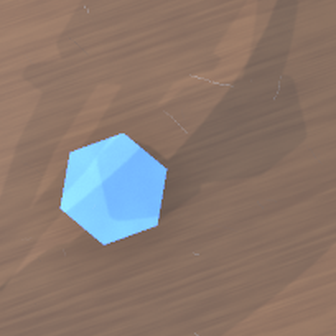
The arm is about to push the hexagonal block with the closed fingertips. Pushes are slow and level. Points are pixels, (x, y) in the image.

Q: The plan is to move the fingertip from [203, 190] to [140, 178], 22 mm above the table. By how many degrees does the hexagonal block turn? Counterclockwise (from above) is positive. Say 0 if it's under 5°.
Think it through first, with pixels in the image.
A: In the image, it goes mostly left.
The center of mass is at [112, 189].
The push's line passes above the center of mass.
Pushing left, above the center of mass, turns it counterclockwise.
Answer: 23
